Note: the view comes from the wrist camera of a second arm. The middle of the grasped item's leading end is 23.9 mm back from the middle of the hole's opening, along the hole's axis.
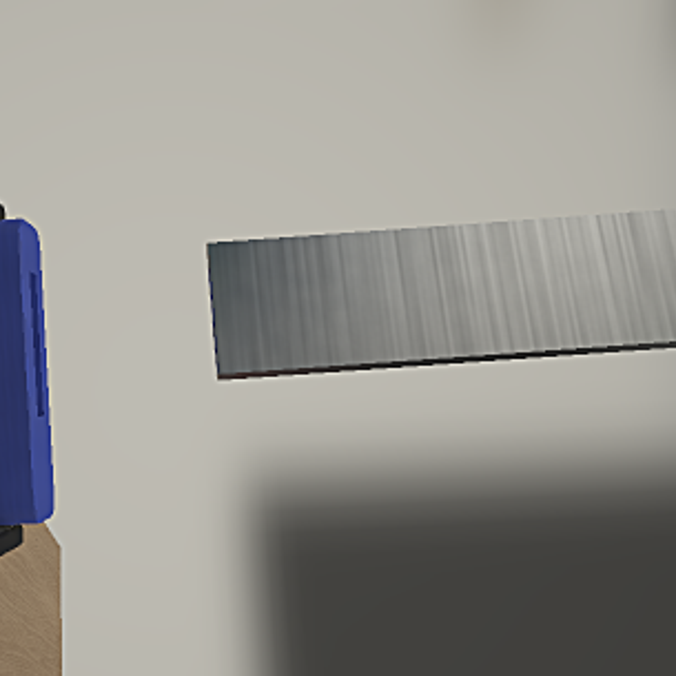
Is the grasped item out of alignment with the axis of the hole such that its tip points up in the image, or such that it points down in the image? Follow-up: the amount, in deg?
0 deg

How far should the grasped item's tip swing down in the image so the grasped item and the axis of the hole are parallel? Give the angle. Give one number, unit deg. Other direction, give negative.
0

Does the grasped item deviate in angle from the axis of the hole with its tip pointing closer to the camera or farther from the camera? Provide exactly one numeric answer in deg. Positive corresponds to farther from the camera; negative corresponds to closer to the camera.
-5

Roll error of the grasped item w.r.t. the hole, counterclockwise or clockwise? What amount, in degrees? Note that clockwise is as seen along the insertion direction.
Clockwise, 15 deg

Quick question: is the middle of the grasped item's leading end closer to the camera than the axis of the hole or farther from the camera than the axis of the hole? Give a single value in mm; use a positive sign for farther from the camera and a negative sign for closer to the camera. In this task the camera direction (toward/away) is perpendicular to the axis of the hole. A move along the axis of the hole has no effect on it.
4.2

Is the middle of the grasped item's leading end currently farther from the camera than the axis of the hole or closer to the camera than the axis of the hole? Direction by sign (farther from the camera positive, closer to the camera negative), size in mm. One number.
4.2

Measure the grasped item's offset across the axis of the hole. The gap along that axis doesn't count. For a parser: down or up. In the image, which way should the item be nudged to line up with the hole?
down
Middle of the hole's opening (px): (36, 344)
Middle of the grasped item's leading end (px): (211, 311)
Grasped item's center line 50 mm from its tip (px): (573, 285)
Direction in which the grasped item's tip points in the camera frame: [-1.00, 0.07, 0.01]
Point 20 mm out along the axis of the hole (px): (182, 335)
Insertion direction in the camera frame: [-0.99, 0.06, 0.10]
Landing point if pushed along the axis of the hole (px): (42, 322)
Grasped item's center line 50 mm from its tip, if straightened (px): (586, 285)
